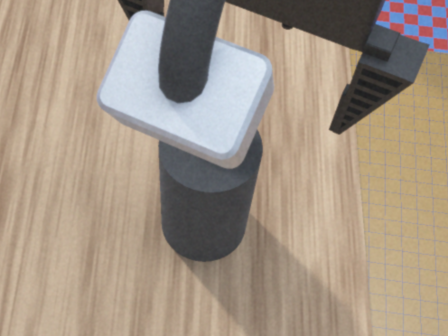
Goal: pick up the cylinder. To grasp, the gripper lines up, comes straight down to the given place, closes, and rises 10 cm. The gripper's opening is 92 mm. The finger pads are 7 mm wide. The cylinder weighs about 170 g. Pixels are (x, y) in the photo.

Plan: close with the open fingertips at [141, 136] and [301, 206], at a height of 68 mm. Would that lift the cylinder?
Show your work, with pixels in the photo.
Way in: clear.
The fingers overlap it by 20 mm from their tips.
Width at the pads: 51 mm
Once gripped, the pads press on it head-on.
Weight: about 170 g
Center of mass: [206, 188], 1 mm horizontally from the middle of where it's gripped
The pads can hold that.
Answer: Yes
